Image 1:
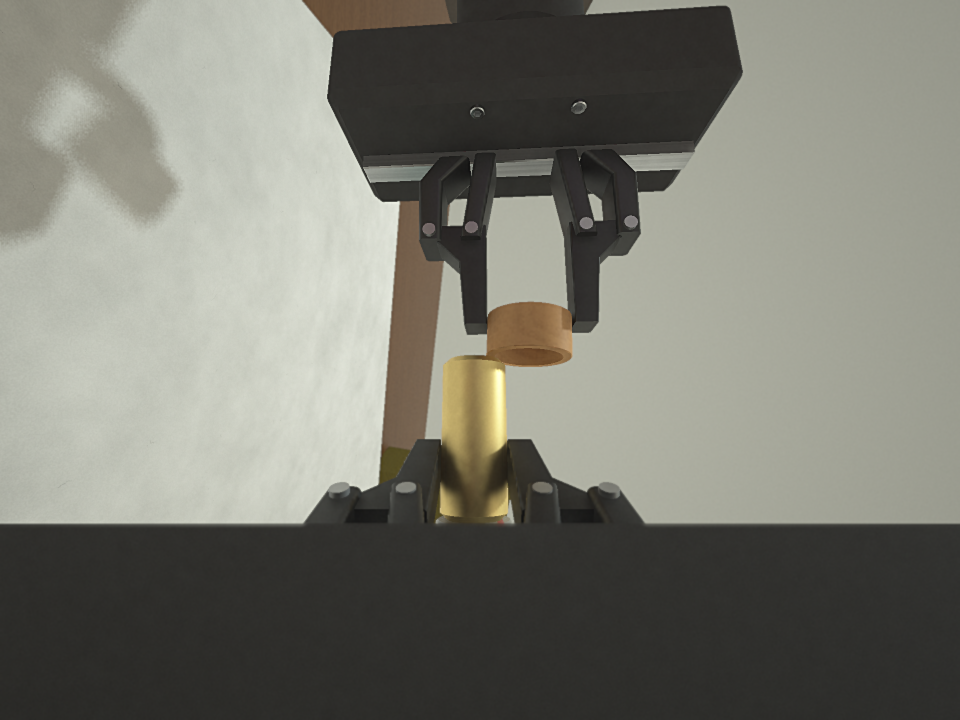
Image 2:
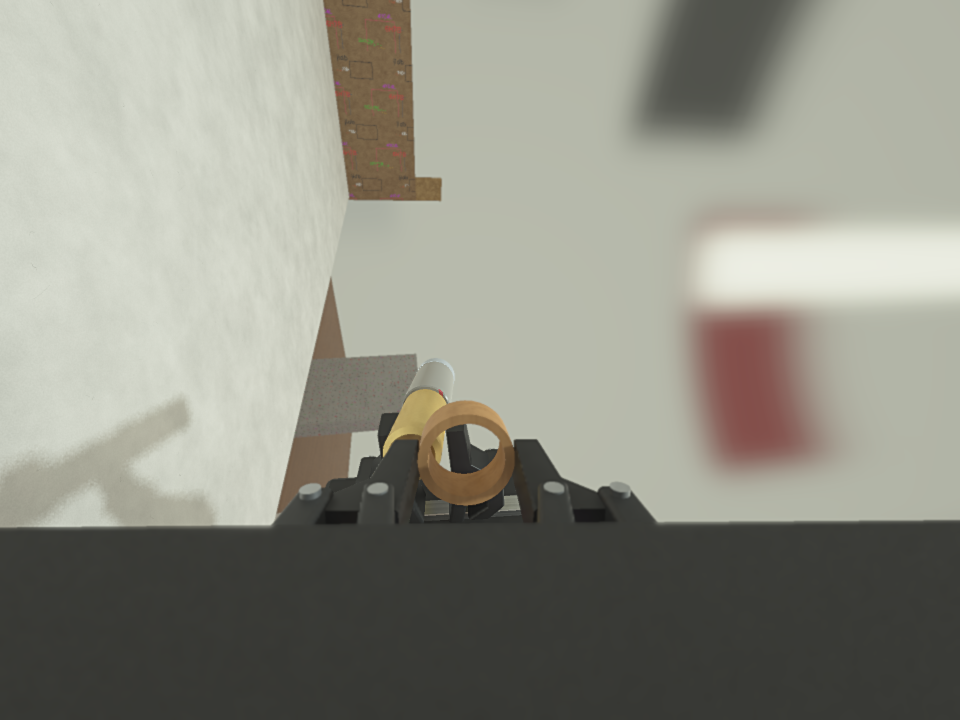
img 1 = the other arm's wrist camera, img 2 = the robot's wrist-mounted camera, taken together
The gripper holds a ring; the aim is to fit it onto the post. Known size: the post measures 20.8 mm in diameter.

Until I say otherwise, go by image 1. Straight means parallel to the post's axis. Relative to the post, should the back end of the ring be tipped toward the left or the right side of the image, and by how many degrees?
Toward the left side, 2 degrees
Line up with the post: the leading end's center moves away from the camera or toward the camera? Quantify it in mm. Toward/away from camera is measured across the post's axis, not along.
7 mm toward
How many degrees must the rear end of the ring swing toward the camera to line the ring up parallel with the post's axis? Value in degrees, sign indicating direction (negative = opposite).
1
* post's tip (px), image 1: (474, 360)
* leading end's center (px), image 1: (528, 357)
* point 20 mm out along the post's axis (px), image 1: (474, 304)
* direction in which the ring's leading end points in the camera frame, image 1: [-0.04, 0.97, -0.25]
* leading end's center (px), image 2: (464, 441)
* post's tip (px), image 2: (411, 456)
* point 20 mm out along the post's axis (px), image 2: (402, 486)
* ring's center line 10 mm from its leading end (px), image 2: (466, 454)
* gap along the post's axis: 2 mm
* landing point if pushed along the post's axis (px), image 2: (464, 439)
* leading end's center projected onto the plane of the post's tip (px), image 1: (528, 364)
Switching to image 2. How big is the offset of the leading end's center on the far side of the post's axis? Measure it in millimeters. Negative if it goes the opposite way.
-9
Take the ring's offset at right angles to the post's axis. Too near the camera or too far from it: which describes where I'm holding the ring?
Too near the camera.
